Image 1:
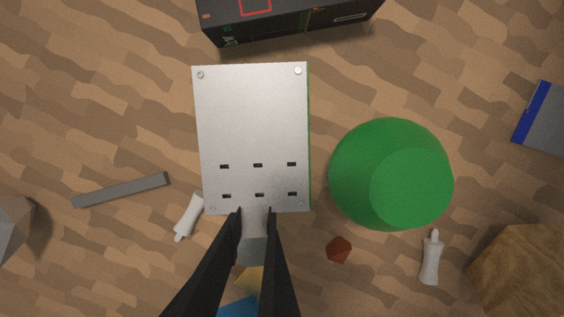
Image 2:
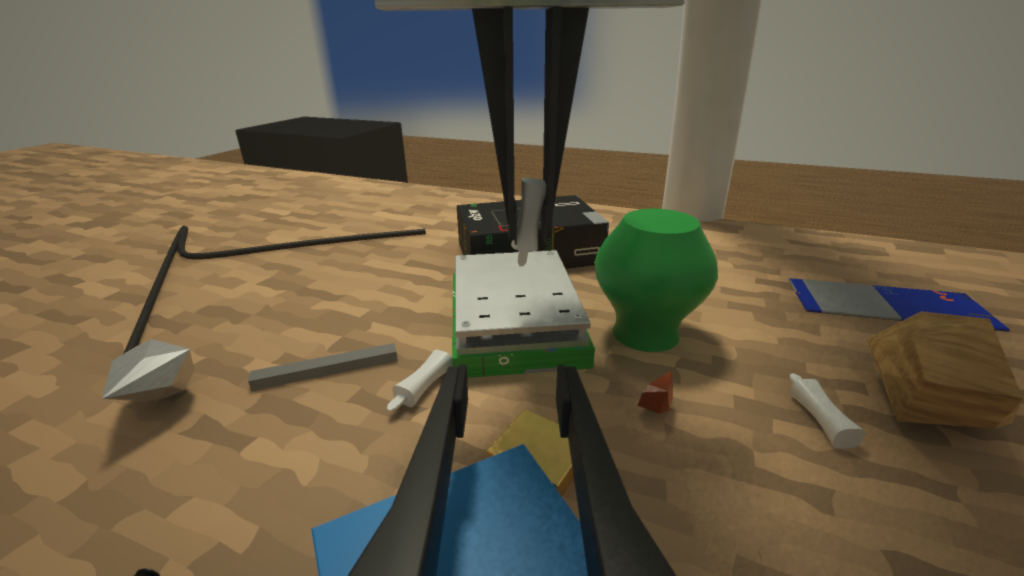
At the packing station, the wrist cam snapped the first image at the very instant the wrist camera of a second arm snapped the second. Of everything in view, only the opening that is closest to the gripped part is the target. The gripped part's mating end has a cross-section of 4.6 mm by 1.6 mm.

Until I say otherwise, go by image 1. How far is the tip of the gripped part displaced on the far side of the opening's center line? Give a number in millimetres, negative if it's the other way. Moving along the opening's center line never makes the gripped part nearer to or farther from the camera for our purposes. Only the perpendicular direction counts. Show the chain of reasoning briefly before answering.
Image 1: leading end at [251, 208], opening at [259, 194]
Image 2: leading end at [521, 266], opening at [524, 313]
Let g be the gap along the axis, d the offset away from image 1's camera, and s the offset to the right in image 1
s ≈ -2.2 mm
In image 1 it looks 8.0 mm out along the axis: 0.33 g + 0.95 d + 0.02 s = 8.0
In image 2 it looks 24.1 mm out along the axis: 0.86 g - 0.5 d - 0.11 s = 24.1
Solving: g = 27.2 mm, d = -1.0 mm
Answer: -1.0
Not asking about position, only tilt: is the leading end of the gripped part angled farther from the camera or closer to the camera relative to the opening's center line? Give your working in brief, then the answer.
Leading end at [251, 208]
30 mm back along its center line: [253, 234]
If it were straight, that would be at [242, 235]
The difference has a component of 3.9 px closer to the camera
At about 2.26 px/mm, that's 3.9 / 2.26 = 1.7 mm
Its back end leans asin(1.7 / 30) = 3° that way, so its leading end points farther from the camera
Answer: farther
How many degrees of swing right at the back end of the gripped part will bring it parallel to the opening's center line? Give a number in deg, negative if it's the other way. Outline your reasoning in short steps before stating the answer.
Leading end at [251, 208]
30 mm back along its center line: [253, 234]
If it were straight, that would be at [242, 235]
The difference has a component of 10.8 px right
At about 2.43 px/mm, that's 10.8 / 2.43 = 4.4 mm
Its back end leans asin(4.4 / 30) = 8° that way, so its leading end points left
Answer: -8
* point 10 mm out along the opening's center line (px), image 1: [258, 200]
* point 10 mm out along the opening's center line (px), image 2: [524, 297]
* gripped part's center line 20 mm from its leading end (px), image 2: [527, 229]
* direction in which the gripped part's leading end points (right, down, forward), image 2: [-0.15, 0.89, 0.44]
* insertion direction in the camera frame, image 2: [0.01, 0.89, 0.47]
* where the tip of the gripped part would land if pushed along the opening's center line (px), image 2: [521, 312]
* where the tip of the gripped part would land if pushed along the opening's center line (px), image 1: [256, 192]
